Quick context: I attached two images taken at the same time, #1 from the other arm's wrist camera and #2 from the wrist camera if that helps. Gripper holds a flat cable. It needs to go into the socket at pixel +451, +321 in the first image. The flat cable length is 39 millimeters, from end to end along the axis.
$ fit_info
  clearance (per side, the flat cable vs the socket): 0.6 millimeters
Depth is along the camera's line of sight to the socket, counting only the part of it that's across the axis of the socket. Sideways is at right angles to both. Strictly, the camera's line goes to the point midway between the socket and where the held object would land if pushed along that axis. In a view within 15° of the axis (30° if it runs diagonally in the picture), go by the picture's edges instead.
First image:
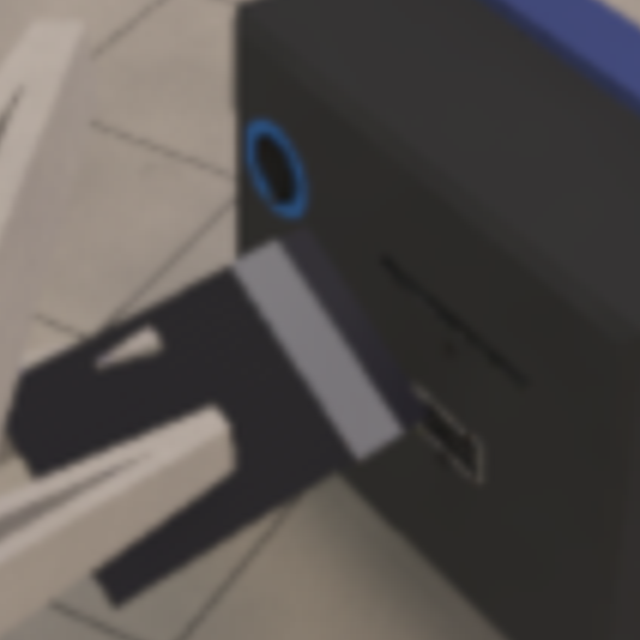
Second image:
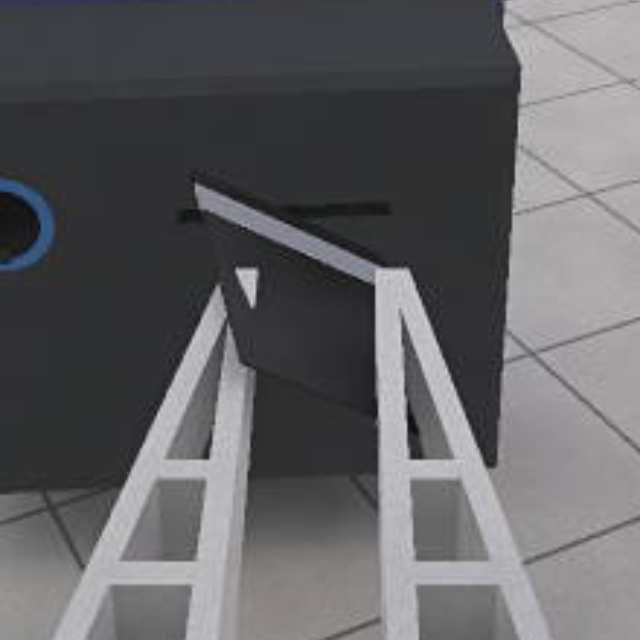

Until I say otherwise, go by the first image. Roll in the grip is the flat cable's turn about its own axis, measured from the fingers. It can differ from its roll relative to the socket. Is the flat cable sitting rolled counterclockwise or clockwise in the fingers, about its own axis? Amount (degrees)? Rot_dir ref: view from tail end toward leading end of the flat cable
clockwise, 31°
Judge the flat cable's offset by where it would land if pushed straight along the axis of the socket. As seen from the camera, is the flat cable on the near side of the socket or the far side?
near
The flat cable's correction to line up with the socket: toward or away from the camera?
Away
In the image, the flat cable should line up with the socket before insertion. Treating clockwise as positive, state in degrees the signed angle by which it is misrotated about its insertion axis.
+31°
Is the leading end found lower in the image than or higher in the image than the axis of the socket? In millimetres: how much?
higher, 4.1 mm
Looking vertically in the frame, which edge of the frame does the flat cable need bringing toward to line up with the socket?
The bottom edge
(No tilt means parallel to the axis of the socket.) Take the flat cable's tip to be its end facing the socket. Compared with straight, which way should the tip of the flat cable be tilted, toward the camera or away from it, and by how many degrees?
Toward the camera, 7°
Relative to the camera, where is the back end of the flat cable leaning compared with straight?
Toward the camera
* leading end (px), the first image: [366, 319]
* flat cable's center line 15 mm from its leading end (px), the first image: [254, 383]
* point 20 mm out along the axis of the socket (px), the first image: [294, 402]
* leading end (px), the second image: [288, 214]
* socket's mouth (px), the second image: [286, 213]
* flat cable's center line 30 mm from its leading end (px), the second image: [342, 355]
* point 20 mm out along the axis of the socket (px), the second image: [294, 308]
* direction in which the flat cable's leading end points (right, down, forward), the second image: [-0.20, -0.42, 0.88]
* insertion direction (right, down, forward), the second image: [-0.08, -0.50, 0.86]
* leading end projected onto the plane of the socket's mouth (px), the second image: [283, 166]
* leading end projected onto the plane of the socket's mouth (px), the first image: [452, 276]
